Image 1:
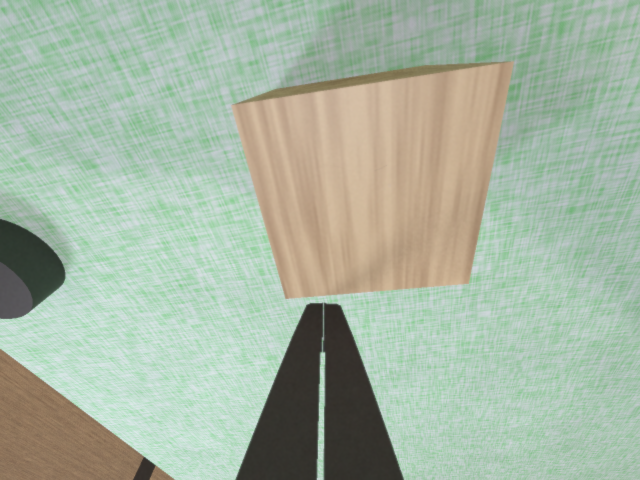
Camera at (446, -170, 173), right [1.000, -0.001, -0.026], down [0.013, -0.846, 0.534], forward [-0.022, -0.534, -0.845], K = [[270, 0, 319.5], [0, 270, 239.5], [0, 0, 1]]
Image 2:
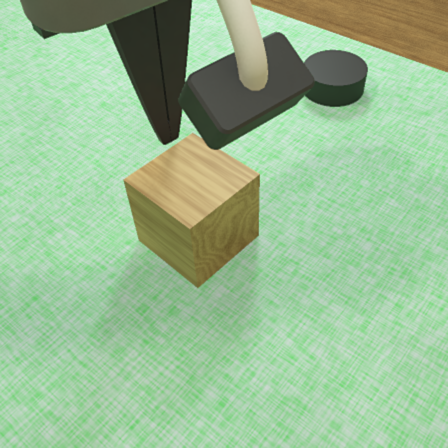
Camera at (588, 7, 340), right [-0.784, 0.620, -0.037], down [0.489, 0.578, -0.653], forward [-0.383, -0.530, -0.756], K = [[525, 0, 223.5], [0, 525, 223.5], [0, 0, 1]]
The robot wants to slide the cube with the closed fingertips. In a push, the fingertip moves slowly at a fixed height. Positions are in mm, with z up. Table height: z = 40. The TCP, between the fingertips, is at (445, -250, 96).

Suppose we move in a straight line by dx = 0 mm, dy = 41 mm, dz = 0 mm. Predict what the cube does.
It slides, and turns clockwise by about 20° (seen from above).

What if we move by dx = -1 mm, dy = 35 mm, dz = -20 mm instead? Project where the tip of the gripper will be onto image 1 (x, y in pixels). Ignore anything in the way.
(321, 205)

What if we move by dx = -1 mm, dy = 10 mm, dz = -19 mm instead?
(322, 258)
